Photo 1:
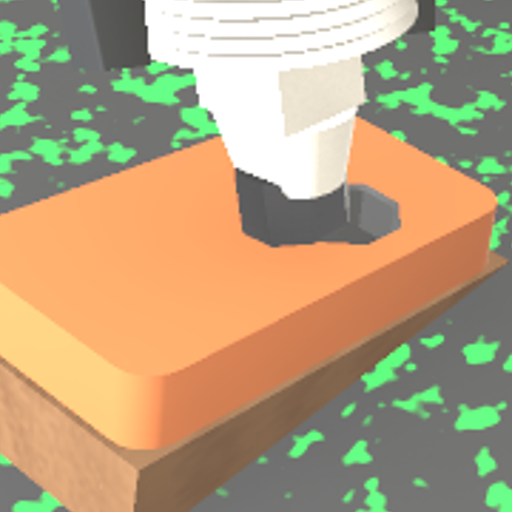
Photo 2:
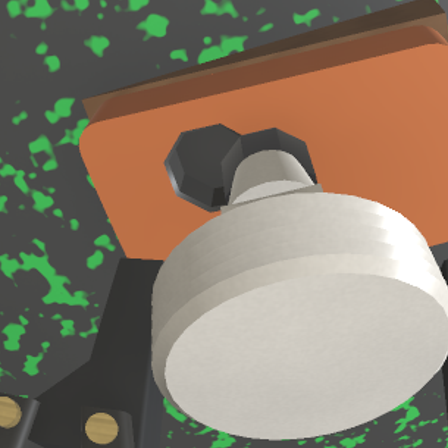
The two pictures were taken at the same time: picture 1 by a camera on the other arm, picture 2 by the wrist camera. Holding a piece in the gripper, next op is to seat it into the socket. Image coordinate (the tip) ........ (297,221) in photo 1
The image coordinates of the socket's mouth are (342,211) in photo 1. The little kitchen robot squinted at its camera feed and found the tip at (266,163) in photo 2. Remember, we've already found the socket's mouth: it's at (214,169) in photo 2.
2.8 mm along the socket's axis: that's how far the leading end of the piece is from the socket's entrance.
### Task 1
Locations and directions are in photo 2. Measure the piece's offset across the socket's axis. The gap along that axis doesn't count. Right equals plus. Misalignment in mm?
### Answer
10.7 mm
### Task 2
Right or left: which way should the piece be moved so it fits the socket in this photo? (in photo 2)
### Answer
left
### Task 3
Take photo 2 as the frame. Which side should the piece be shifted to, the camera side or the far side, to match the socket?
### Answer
The far side, 4.6 mm.
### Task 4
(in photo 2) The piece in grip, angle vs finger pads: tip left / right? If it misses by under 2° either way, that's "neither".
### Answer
Left
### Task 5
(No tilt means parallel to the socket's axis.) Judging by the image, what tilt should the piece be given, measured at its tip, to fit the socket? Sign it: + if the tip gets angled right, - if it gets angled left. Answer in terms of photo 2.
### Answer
9°
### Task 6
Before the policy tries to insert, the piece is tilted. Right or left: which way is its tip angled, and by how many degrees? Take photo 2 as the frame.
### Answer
Left, 9 degrees
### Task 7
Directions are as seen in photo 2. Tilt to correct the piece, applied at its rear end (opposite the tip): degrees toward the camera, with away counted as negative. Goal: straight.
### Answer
8°
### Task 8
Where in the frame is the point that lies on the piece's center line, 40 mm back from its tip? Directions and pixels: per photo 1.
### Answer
(271,5)
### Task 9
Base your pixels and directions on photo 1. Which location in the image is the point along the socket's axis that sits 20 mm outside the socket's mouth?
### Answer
(353,114)
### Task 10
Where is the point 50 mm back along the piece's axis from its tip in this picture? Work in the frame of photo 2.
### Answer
(311,367)
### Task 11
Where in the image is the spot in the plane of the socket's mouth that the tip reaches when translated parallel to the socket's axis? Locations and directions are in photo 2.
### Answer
(266,156)
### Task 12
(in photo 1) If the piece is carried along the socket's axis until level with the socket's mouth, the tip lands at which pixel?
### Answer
(296,234)
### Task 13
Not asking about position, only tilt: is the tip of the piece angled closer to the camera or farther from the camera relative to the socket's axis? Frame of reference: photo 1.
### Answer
Closer
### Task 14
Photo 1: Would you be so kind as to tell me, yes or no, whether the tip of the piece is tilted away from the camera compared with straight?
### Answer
No
